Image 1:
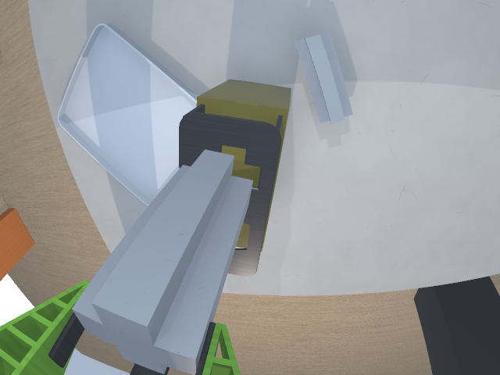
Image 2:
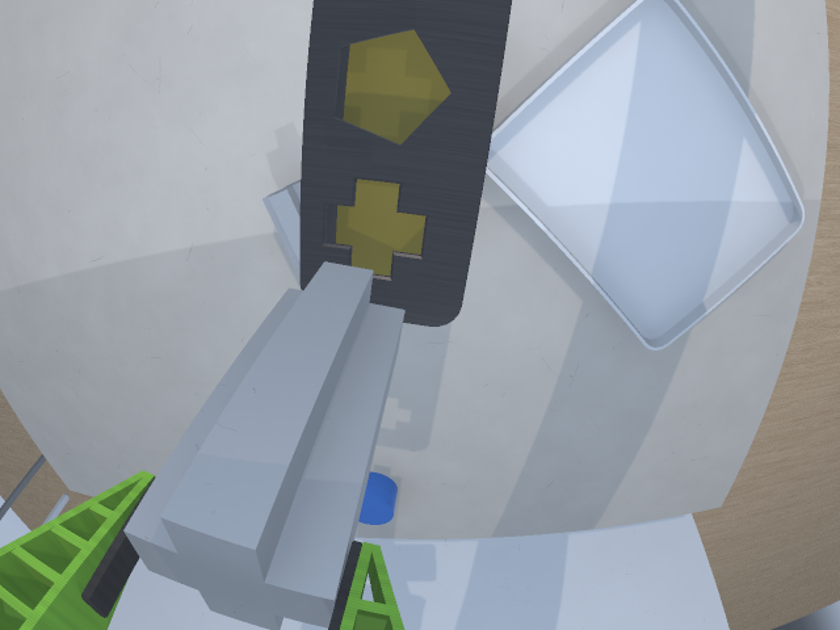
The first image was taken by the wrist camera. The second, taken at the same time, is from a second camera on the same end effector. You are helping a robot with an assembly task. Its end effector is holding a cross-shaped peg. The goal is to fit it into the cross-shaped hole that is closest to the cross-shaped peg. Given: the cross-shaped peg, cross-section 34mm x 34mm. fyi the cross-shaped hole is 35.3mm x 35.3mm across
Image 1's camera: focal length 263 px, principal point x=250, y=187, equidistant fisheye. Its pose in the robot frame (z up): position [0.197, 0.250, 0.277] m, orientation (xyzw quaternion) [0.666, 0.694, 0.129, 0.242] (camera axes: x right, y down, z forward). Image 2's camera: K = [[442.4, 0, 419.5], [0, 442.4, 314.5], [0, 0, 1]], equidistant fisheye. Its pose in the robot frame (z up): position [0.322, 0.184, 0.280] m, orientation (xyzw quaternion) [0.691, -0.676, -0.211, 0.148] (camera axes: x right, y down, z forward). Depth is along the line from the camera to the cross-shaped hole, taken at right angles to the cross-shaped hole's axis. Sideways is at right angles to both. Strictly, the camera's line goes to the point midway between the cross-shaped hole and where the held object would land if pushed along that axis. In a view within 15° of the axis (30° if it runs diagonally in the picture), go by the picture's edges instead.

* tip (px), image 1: x=215, y=184
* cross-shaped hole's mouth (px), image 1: x=231, y=173
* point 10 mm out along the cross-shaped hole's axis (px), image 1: x=227, y=181
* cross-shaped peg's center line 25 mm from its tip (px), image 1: x=198, y=216
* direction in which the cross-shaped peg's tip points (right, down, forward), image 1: [0.16, -0.50, 0.85]
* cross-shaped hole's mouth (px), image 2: x=373, y=230
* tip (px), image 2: x=343, y=319
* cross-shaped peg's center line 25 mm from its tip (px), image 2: x=319, y=370
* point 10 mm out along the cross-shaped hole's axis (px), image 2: x=367, y=240
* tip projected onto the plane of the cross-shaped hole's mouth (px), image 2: x=369, y=266
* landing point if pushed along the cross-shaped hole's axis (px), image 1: x=233, y=153
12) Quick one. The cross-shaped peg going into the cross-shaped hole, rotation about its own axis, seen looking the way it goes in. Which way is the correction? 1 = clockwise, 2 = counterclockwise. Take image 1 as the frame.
2
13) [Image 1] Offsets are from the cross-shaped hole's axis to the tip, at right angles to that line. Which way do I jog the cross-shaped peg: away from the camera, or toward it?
away
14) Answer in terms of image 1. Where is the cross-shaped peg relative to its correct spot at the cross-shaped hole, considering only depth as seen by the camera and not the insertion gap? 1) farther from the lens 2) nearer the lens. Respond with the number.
2
